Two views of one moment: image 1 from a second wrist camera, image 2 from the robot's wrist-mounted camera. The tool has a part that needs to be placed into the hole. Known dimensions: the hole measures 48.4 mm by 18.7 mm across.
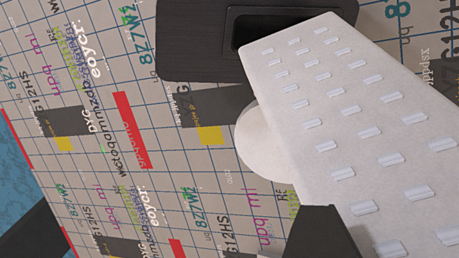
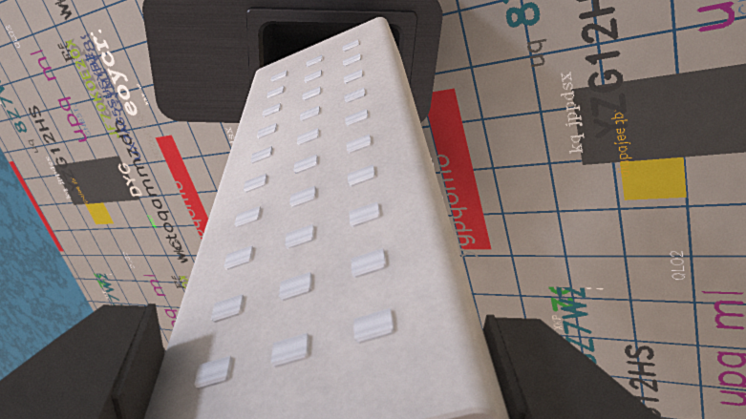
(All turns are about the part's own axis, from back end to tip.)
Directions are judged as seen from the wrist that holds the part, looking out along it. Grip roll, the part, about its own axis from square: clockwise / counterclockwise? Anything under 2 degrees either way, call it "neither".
Counterclockwise

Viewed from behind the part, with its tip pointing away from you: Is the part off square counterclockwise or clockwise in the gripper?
Counterclockwise
